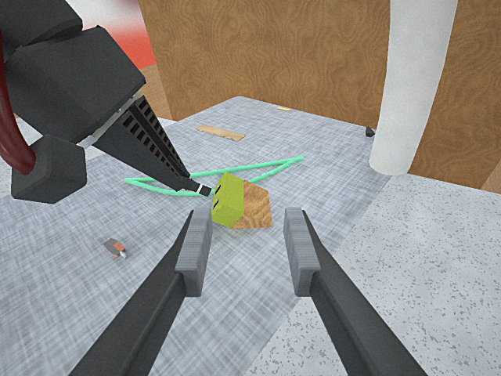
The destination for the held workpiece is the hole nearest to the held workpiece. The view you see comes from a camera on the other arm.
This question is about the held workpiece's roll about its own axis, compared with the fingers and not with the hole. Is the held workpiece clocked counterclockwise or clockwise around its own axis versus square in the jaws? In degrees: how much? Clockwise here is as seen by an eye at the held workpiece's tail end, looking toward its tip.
Can't tell exactly from this view: probably between 23° clockwise and 19° counterclockwise. A closer look or another angle would help.
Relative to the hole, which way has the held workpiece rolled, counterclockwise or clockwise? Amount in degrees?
Can't tell exactly from this view: probably between 17° clockwise and 25° counterclockwise. I'd look again from closer, or from another side.
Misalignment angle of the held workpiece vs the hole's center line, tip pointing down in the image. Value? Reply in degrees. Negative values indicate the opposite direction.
-2
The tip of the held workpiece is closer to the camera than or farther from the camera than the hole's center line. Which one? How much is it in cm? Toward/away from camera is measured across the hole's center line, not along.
Hard to tell from this view: somewhere between 1.6 cm closer and 0.5 cm farther. I'd look again from closer, or from another side.
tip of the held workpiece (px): [209, 192]
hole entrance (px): [217, 189]
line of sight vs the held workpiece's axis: 80°
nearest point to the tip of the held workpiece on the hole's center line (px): [211, 187]
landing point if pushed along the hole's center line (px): [215, 195]
